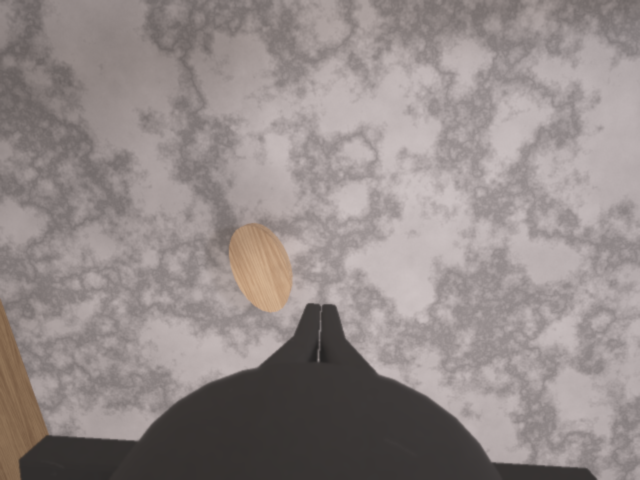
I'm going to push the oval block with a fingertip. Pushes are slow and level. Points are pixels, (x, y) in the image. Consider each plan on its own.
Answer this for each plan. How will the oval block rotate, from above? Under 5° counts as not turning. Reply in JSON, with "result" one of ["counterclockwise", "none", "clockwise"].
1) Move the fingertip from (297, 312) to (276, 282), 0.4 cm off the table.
{"result": "none"}
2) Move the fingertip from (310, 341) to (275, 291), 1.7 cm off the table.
{"result": "none"}
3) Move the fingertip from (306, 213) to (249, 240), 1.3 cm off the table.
{"result": "counterclockwise"}
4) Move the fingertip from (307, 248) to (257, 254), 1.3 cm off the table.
{"result": "counterclockwise"}
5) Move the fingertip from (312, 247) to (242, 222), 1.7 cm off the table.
{"result": "counterclockwise"}
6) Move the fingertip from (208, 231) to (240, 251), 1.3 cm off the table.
{"result": "none"}
